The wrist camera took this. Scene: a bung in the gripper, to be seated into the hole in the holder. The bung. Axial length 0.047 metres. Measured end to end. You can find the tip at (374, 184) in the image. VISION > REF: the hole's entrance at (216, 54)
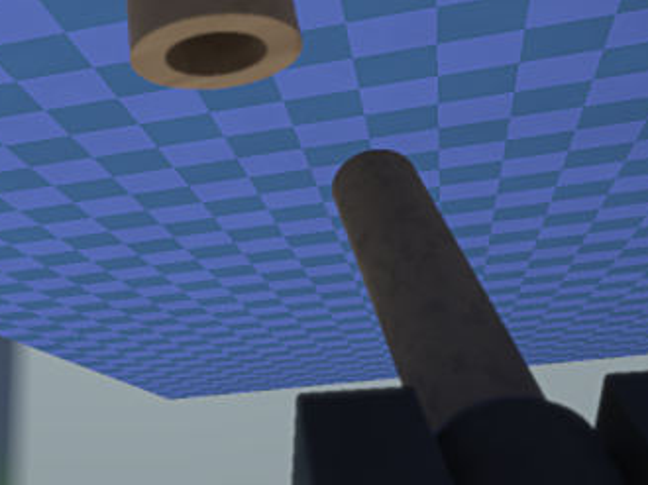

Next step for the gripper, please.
Tilt the bung's back end 7.1 deg to the left and 29.4 deg away from the viewer, pivoting on its tip. Shift the bung 15.0 mm to the left and 22.2 mm toward the viewer. Then push it straight in.
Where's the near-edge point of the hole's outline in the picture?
(208, 32)
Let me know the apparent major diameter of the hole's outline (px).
103 px
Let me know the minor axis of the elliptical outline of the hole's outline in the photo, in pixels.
44 px
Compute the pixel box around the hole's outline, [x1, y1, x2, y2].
[164, 31, 267, 76]
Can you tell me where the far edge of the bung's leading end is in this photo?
(383, 217)
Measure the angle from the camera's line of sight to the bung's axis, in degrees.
47.0 deg
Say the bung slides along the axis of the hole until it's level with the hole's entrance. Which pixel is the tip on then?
(355, 108)
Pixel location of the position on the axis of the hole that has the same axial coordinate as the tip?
(227, 140)
